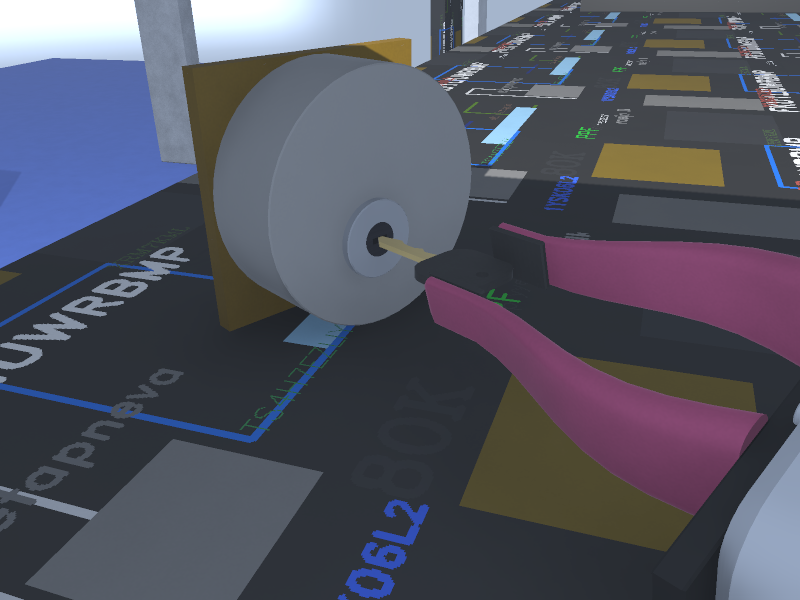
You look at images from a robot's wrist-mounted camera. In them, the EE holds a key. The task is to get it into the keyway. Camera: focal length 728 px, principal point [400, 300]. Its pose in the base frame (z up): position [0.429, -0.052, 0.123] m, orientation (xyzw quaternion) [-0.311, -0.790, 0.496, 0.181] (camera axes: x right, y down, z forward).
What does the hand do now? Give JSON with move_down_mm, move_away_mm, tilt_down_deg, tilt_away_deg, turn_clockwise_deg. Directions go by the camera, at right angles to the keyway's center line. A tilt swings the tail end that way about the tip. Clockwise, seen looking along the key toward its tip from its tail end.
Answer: {"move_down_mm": 0.0, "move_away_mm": 0.0, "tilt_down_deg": 0, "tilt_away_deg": 0, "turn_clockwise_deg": 0}
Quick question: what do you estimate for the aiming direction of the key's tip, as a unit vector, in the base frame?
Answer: [0.00, -1.00, 0.00]
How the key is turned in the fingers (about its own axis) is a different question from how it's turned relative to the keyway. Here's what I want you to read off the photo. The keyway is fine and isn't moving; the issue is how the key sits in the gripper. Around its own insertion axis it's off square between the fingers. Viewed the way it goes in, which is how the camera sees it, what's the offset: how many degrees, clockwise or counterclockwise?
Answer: 15 degrees clockwise
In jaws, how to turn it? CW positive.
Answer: -15°
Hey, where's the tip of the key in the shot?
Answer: [380, 239]
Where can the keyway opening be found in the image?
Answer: [379, 239]
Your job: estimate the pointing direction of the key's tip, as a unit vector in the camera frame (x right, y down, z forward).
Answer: [-0.67, -0.31, 0.67]
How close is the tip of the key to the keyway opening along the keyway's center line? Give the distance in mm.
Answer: 0.2 mm
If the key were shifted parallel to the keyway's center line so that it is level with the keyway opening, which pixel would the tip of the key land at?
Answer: [379, 239]
